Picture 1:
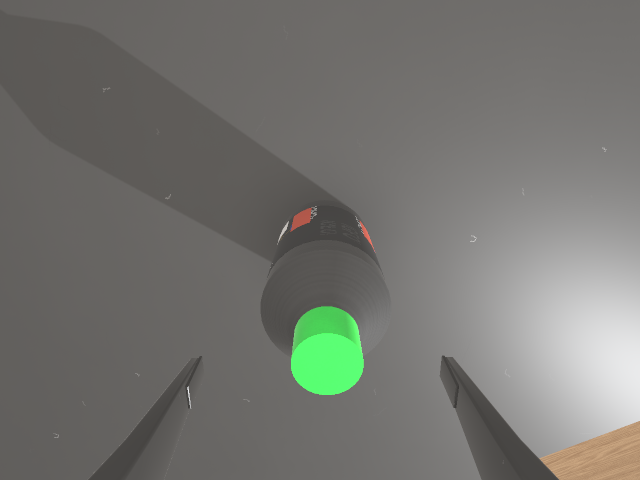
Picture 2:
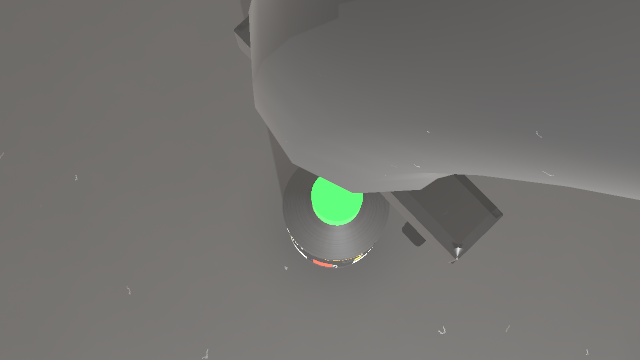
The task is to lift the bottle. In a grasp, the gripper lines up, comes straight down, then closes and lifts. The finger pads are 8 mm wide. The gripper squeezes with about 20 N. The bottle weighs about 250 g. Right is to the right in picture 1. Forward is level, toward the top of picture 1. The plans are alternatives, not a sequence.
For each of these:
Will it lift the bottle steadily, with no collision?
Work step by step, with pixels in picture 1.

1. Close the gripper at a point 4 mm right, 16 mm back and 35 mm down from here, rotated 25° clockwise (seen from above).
Open fingertips: (244, 313) and (411, 379)
Their height above the table: 126 mm
Way in: clear.
The fingers overlap it by 14 mm from their tips.
Width at the pads: 27 mm
Once gripped, the pads press on it head-on.
Weight: about 250 g
Center of mass: (325, 276), 2 mm horizontally from the middle of where it's gripped
The pads can hold that.
Answer: Yes

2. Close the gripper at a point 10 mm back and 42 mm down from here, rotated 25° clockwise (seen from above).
Open fingertips: (236, 291) and (399, 356)
Their height above the table: 119 mm
Way in: clear.
The fingers overlap it by 22 mm from their tips.
Width at the pads: 28 mm
Once gripped, the pads press on it head-on.
Weight: about 250 g
Center of mass: (325, 276), 3 mm horizontally from the middle of where it's gripped
The pads can hold that.
Answer: Yes

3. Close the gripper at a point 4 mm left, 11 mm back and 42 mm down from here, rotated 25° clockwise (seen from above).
Open fingertips: (228, 295) and (391, 359)
Their height above the table: 119 mm
Way in: clear.
The fingers overlap it by 21 mm from their tips.
Width at the pads: 28 mm
Once gripped, the pads press on it head-on.
Weight: about 250 g
Center of mass: (325, 276), 1 mm horizontally from the middle of where it's gripped
The pads can hold that.
Answer: Yes
